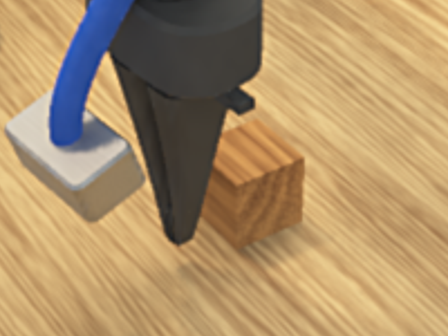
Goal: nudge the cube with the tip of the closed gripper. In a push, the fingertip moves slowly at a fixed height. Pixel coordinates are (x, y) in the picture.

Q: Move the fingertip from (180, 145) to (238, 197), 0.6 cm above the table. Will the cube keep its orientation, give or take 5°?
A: Yes.
